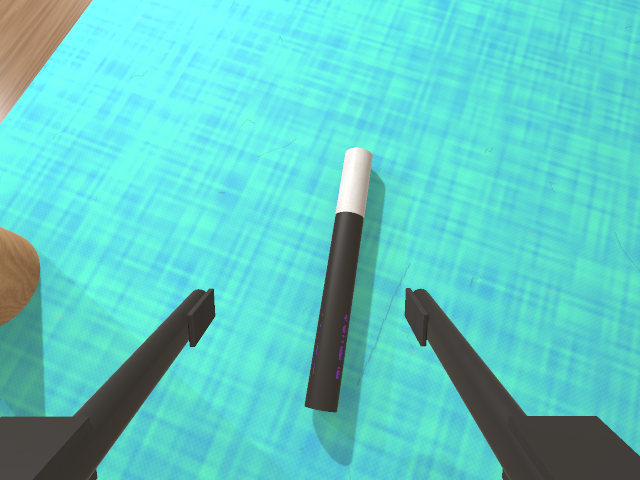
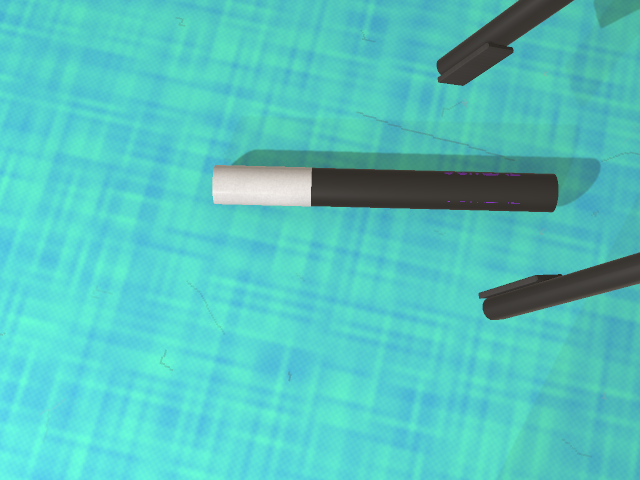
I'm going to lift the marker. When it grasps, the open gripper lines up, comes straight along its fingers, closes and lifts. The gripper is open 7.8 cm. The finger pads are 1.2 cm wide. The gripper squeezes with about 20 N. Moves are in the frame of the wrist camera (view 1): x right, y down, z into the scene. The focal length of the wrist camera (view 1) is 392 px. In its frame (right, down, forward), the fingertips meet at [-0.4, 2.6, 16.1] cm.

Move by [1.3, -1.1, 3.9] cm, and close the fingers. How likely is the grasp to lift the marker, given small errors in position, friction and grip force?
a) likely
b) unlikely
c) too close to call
b

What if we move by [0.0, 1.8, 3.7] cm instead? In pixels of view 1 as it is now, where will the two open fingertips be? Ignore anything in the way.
[234, 326] and [388, 326]

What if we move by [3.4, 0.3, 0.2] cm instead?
[298, 307] and [486, 307]

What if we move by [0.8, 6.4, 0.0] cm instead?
[235, 457] and [425, 457]
